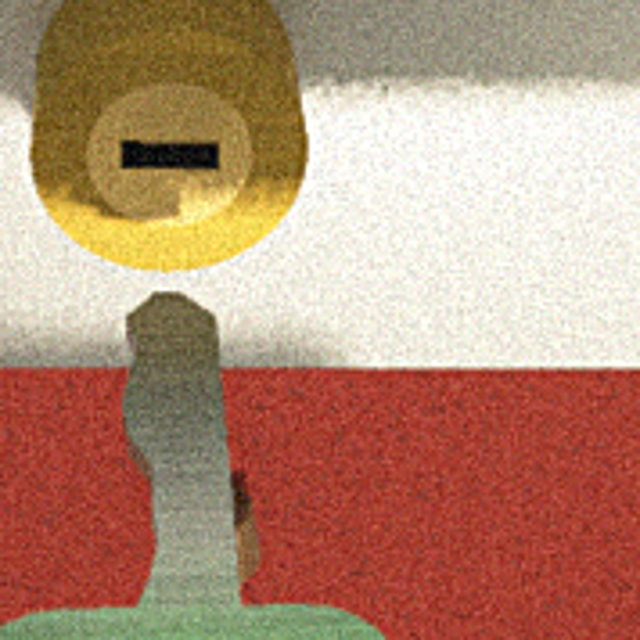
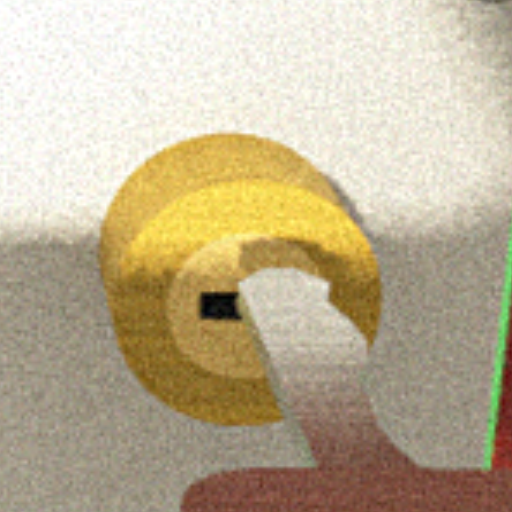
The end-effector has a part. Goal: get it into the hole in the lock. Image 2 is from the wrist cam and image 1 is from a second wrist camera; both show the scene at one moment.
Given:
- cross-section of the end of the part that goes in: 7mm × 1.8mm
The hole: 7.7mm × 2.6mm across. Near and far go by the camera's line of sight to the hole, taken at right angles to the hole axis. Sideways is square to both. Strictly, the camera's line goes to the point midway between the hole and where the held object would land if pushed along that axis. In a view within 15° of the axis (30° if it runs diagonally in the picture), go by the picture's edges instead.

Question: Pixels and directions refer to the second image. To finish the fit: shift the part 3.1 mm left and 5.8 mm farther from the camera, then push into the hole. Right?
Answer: Yes. It's already straight, so go ahead.
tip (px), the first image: (167, 301)
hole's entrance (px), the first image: (169, 155)
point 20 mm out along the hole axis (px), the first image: (177, 303)
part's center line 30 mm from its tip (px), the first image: (180, 591)
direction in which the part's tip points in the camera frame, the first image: [-0.06, -0.44, 0.89]
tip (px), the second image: (278, 279)
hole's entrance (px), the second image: (246, 306)
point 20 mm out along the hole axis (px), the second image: (292, 414)
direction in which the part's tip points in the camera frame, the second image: [0.04, -0.30, 0.95]
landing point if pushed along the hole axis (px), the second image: (255, 231)
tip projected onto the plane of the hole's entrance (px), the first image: (164, 226)
